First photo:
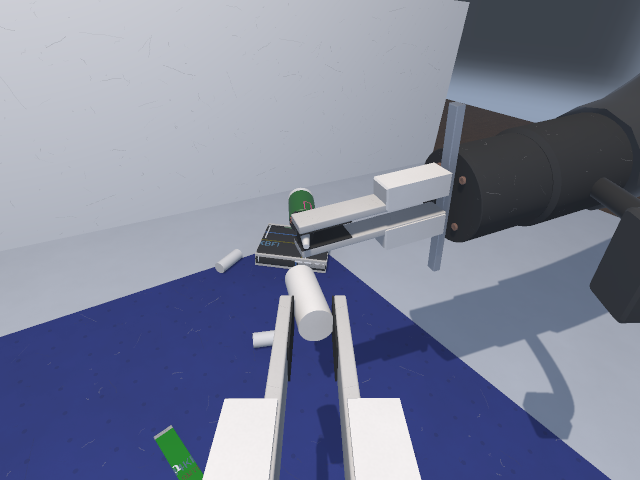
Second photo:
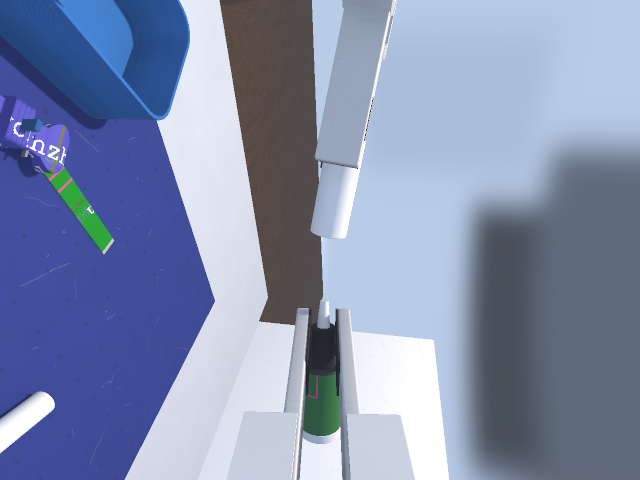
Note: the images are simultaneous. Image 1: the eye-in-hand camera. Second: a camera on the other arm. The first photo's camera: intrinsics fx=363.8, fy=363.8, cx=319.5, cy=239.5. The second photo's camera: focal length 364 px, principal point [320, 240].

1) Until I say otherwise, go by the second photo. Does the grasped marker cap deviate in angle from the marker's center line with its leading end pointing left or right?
Left
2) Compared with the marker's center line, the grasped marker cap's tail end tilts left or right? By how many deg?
Right, 8.6°
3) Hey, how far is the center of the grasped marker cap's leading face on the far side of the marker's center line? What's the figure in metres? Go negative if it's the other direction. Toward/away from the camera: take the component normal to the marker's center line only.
+0.0051
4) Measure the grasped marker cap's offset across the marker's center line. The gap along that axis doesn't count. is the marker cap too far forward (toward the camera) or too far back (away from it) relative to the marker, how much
too far back, 5.1 mm
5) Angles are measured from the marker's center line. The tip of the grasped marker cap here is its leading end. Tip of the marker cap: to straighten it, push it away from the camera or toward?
Toward
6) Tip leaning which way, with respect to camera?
Away from the camera.
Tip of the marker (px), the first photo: [306, 246]
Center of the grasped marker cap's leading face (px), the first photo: [299, 277]
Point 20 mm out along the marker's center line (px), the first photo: [308, 268]
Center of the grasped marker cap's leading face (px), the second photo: [328, 233]
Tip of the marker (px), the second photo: [324, 300]
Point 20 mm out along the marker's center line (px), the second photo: [326, 253]
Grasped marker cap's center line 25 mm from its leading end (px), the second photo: [339, 174]
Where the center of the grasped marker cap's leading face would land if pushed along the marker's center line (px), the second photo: [325, 297]
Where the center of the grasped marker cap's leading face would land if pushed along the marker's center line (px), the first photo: [297, 246]
